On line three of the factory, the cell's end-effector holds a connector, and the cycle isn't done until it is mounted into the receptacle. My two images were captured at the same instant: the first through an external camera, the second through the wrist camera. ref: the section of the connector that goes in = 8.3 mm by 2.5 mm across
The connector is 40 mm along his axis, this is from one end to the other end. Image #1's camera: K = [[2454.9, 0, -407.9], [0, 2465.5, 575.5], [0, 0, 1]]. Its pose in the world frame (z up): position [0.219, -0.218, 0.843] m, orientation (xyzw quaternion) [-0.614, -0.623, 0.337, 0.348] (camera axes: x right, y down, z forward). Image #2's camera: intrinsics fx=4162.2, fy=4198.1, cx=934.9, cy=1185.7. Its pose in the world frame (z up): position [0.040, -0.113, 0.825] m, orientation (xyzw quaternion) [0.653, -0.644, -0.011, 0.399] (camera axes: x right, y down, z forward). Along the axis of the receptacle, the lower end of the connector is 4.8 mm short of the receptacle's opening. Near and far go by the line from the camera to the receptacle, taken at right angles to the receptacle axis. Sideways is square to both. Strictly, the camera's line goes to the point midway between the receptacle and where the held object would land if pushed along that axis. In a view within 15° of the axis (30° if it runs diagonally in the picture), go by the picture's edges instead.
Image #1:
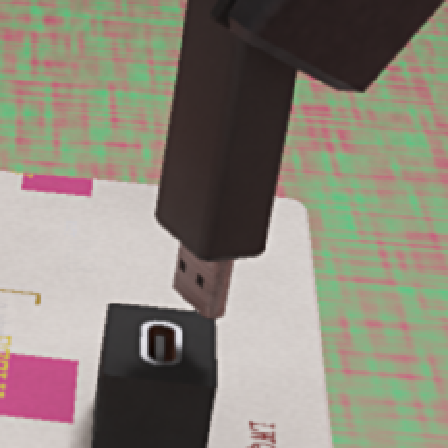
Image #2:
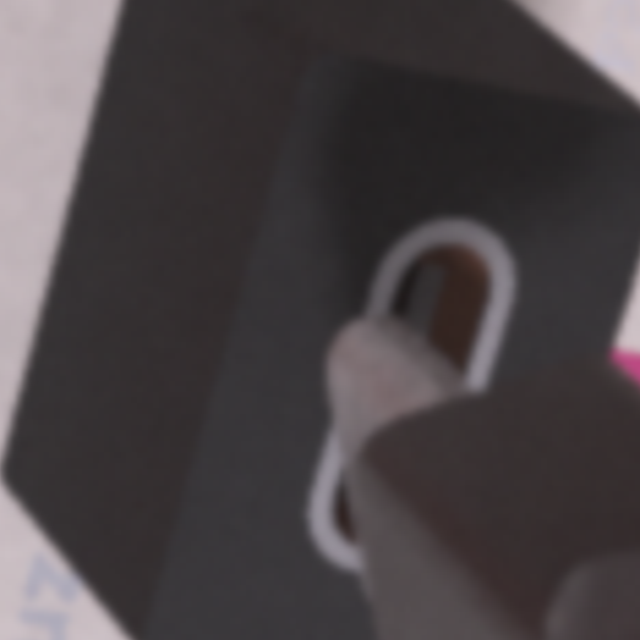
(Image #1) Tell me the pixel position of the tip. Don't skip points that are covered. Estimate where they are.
(197, 302)

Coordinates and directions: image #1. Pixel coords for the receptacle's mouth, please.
(161, 343)

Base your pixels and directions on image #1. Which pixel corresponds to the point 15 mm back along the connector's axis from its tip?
(221, 160)

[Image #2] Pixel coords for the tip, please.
(387, 463)

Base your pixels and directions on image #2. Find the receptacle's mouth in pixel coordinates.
(410, 398)

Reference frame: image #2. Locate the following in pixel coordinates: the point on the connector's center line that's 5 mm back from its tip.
(472, 551)

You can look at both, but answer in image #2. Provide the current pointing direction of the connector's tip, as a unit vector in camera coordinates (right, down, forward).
[-0.50, -0.54, 0.68]

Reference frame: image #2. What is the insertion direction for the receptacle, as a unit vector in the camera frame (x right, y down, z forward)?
[-0.50, -0.54, 0.68]

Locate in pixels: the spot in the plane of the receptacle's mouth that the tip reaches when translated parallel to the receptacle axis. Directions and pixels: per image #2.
(311, 385)

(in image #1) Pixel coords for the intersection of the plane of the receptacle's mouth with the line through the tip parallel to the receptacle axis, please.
(190, 346)

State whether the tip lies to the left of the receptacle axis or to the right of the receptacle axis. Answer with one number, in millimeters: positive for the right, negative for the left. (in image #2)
-2

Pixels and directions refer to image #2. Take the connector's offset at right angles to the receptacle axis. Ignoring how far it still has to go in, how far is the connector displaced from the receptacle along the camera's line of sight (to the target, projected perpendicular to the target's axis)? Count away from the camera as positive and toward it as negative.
-2 mm

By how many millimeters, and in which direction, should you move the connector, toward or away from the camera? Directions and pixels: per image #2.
2 mm away from the camera

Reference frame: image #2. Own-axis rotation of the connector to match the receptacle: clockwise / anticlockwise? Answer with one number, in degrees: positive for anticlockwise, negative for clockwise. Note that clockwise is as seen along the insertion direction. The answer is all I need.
-26.8

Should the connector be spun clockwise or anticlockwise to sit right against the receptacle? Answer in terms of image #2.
clockwise

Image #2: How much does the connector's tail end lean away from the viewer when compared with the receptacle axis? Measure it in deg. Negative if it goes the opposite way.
0.0

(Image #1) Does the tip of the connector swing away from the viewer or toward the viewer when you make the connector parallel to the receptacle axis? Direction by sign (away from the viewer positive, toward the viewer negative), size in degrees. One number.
0.0
